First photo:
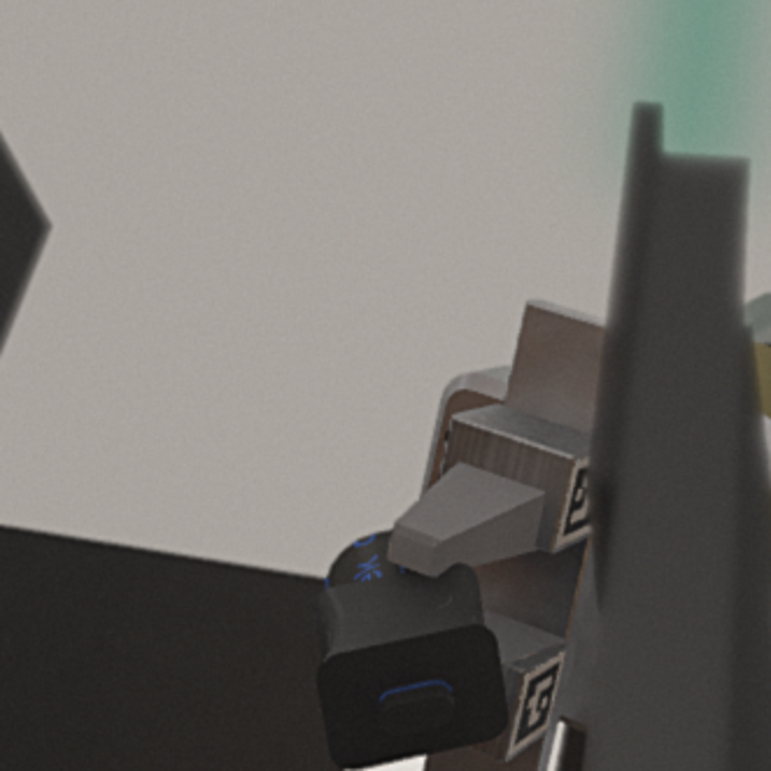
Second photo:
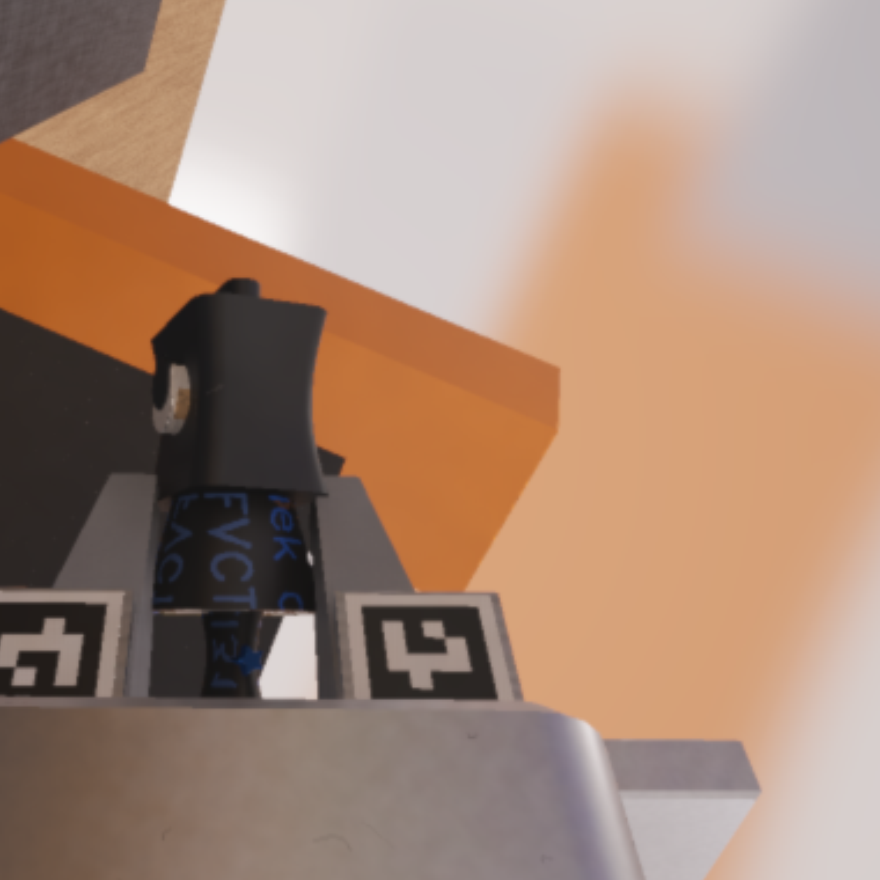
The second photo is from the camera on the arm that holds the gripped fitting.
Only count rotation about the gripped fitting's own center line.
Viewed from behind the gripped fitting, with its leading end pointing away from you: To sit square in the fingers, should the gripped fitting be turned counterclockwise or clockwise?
Counterclockwise
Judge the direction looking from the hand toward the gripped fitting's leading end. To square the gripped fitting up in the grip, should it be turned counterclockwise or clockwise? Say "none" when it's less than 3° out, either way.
Counterclockwise
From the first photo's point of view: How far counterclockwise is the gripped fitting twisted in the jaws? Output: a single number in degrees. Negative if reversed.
20.1
